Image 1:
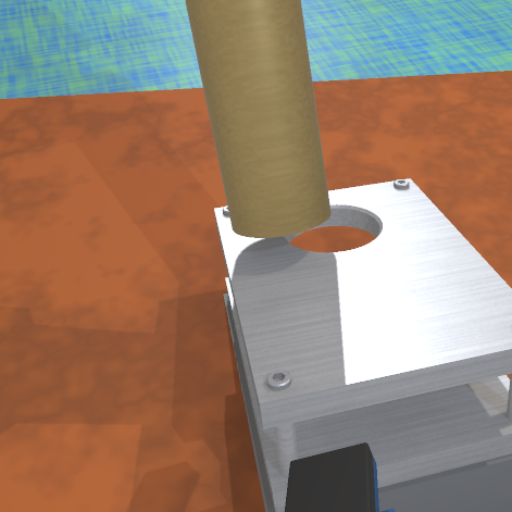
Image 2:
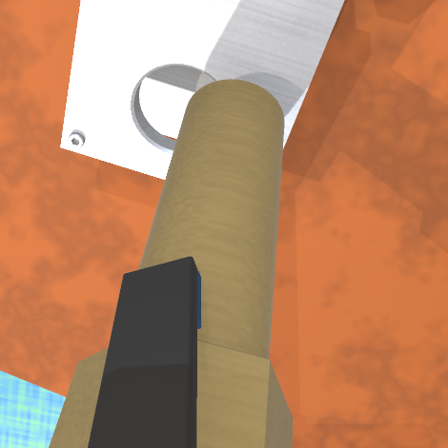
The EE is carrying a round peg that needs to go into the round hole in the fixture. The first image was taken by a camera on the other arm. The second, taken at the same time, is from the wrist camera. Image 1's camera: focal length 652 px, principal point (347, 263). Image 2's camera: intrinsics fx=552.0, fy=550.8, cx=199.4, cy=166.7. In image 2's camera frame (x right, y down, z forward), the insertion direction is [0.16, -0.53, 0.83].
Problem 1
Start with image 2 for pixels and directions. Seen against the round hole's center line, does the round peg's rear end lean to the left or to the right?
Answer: right
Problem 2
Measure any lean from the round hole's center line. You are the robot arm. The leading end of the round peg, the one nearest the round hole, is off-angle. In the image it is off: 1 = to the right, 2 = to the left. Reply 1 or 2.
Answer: 2
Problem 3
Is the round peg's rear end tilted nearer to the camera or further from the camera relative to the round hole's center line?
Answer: further
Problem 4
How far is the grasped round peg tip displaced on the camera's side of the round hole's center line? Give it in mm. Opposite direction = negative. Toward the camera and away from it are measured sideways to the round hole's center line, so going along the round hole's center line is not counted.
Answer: 7.7
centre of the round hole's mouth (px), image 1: (331, 226)
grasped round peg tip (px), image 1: (281, 219)
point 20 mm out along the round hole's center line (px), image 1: (328, 170)
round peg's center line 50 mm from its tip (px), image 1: (252, 50)
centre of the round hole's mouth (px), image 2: (180, 111)
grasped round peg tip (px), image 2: (234, 121)
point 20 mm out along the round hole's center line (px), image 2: (167, 141)
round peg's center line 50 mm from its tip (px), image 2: (212, 245)
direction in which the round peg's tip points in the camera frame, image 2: [0.15, -0.66, 0.74]
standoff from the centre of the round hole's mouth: 9.4 mm
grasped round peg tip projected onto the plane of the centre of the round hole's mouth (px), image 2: (237, 108)
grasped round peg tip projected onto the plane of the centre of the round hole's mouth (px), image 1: (284, 246)
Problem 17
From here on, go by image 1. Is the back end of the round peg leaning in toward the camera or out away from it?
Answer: away
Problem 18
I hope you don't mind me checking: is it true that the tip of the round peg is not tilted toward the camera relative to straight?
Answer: No
